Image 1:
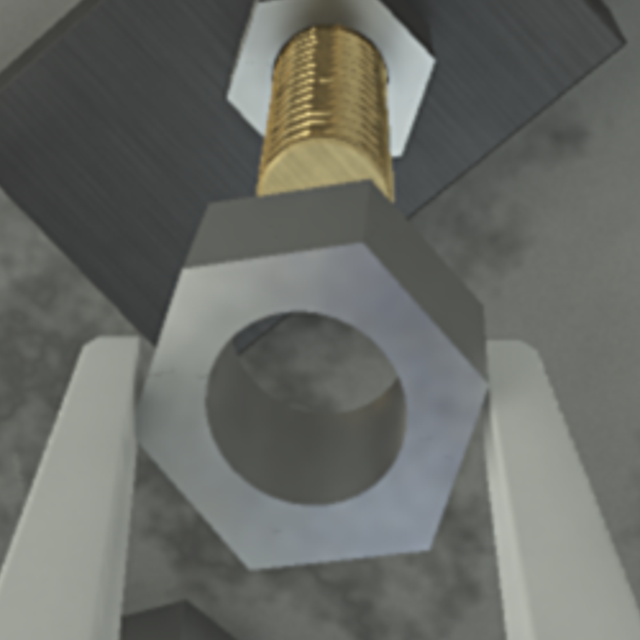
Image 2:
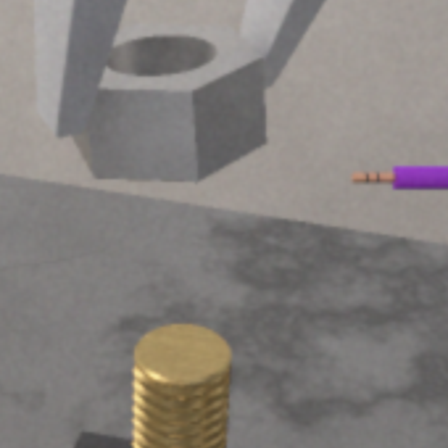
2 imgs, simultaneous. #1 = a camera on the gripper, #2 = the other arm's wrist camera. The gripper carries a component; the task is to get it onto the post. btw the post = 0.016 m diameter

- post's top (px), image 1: [324, 202]
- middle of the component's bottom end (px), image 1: [319, 326]
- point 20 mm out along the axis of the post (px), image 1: [320, 297]
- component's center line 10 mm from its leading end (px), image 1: [309, 385]
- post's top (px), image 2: [183, 351]
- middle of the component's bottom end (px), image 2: [167, 141]
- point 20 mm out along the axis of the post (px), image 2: [186, 243]
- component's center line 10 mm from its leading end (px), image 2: [162, 78]
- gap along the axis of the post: 34.6 mm
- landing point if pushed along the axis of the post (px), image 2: [163, 332]
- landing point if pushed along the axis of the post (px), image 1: [326, 155]
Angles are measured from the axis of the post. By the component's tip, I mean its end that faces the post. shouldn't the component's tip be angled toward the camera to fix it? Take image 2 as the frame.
no
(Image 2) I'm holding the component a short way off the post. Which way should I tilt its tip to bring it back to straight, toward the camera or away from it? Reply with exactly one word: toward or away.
away
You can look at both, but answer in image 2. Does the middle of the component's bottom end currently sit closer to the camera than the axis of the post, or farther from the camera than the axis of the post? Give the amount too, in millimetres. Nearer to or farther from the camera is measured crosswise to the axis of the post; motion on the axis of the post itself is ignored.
farther, 4.8 mm
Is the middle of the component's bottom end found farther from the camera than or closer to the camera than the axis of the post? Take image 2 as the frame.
farther
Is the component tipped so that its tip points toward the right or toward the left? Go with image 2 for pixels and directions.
Its tip points toward the right.
